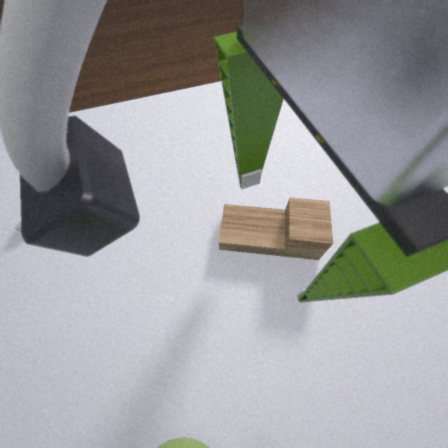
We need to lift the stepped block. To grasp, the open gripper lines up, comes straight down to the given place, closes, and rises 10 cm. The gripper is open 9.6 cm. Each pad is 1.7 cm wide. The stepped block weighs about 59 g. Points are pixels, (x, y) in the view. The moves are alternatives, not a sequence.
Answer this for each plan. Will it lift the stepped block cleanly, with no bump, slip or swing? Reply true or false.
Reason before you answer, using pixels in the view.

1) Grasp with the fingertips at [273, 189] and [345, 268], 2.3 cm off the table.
Way in: clear.
The fingers overlap it by 1.5 cm from their tips.
Width at the pads: 5.3 cm
Once gripped, the pads press on it head-on.
Weight: about 59 g
Center of mass: [280, 229], 2.2 cm horizontally from the middle of where it's gripped
The pads can hold that.
Answer: true

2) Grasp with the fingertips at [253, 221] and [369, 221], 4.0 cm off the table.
Way in: clear.
Between the pads: nothing. They close 0.2 cm short of it.
Answer: false

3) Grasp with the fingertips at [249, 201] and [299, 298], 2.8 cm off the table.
Way in: clear.
Between the pads: nothing. They close 0.3 cm to the side of it.
Answer: false

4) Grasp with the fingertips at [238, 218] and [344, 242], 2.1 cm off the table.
Way in: clear.
The fingers overlap it by 1.8 cm from their tips.
Width at the pads: 3.6 cm
Once gripped, the pads press on it about 5° from head-on.
Weight: about 59 g
Center of mass: [280, 229], 2.2 cm horizontally from the middle of where it's gripped
The pads can hold that.
Answer: true

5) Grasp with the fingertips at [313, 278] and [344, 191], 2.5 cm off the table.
Way in: clear.
The fingers overlap it by 1.3 cm from their tips.
They meet a corner or a slope.
That's too steep for friction to hold.
Answer: false

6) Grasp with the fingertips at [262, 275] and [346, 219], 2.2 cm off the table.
Way in: clear.
The fingers overlap it by 1.6 cm from their tips.
They meet a corner or a slope.
That's too steep for friction to hold.
Answer: false
